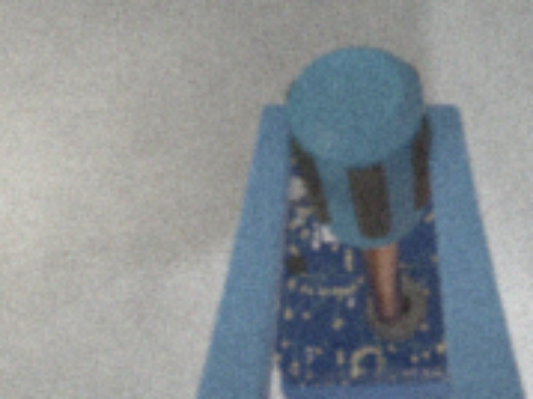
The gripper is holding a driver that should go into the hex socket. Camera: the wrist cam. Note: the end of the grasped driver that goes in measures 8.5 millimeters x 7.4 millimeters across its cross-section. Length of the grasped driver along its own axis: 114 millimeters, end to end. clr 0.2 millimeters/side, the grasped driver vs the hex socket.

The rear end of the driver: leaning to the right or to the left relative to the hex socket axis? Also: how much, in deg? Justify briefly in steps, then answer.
Tip at (389, 312)
50 mm back along its center line: (378, 246)
If it were straight, that would be at (398, 248)
The difference has a component of 19.8 px to the left
At about 4.43 px/mm, that's 19.8 / 4.43 = 4.5 mm
Its rear end leans asin(4.5 / 50) = 5° that way, so its tip points to the right
So: Left, 5°

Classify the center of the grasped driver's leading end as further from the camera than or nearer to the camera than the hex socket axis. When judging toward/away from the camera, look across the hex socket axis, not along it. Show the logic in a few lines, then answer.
Tip at (389, 312), hex socket at (396, 302)
Gap along the axis ≈ 3.6 mm
Pushed straight in, it lands at (389, 316)
Its miss has a component of 14.4 px nearer to the camera
Scale that way ≈ 3.29 px/mm
Offset = 14.4 / 3.29 = 4.4 mm
So: Nearer

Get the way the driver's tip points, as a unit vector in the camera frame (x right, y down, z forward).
[0.08, 0.52, 0.85]

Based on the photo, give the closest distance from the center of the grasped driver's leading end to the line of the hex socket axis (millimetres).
4.6 mm
